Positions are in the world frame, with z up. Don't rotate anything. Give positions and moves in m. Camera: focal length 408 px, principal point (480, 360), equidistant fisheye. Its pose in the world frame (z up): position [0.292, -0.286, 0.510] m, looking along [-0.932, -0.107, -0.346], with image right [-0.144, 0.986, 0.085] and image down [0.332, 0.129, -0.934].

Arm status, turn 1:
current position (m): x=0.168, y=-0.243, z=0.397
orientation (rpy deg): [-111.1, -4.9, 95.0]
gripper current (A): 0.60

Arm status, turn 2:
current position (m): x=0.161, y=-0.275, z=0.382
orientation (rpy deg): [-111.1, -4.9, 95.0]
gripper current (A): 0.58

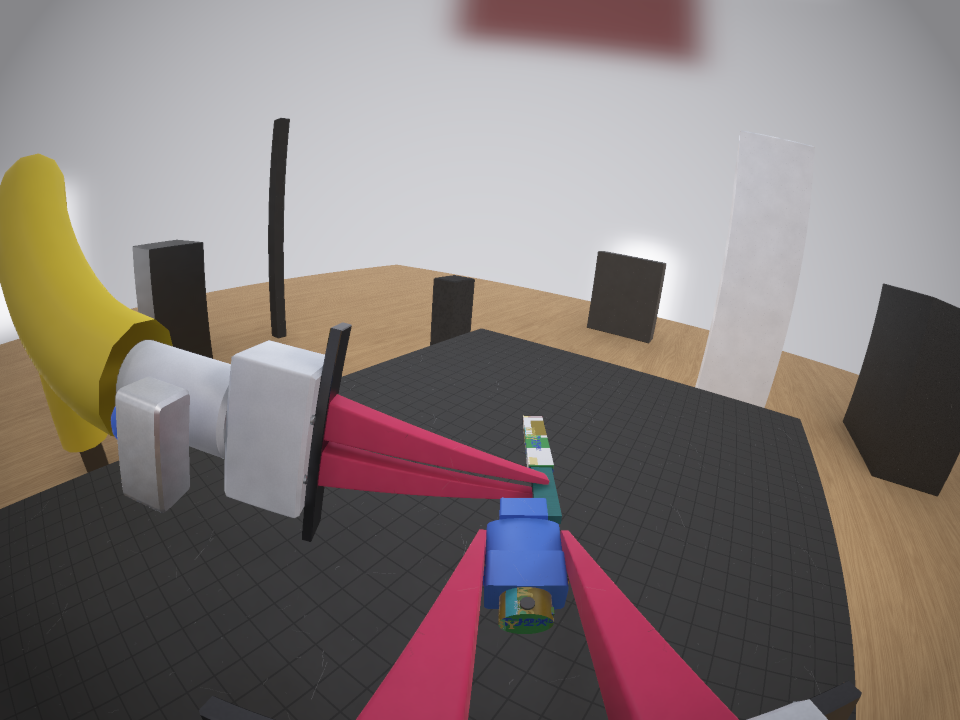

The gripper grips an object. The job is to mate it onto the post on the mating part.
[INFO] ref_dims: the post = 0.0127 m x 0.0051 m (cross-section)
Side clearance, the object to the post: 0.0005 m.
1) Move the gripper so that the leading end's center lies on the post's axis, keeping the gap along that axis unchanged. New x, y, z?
x=0.161, y=-0.261, z=0.374

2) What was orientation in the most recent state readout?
[-111.1, -4.9, 95.0]

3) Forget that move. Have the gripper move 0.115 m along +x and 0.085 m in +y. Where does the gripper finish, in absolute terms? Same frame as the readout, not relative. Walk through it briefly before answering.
Now at x=0.161, y=-0.275, z=0.382
Move by x=0.115, y=0.085, z=0.000
x: 0.161 + 0.115 = 0.276
y: -0.275 + 0.085 = -0.190
z: 0.382 + 0.000 = 0.382
Answer: x=0.276, y=-0.190, z=0.382

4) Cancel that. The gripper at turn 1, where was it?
x=0.168, y=-0.243, z=0.397
